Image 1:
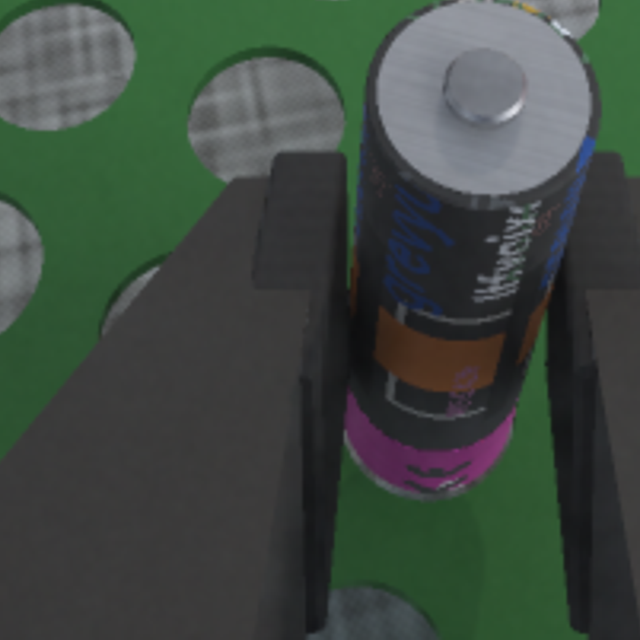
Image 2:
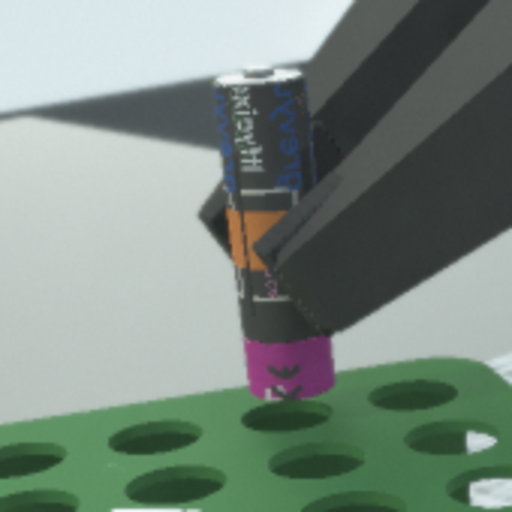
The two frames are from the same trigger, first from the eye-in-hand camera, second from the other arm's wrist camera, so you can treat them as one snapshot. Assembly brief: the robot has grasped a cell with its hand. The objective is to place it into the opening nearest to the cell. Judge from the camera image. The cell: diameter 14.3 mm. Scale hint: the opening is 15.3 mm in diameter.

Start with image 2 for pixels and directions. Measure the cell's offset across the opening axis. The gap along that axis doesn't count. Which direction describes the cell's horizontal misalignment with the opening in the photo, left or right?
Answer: Right
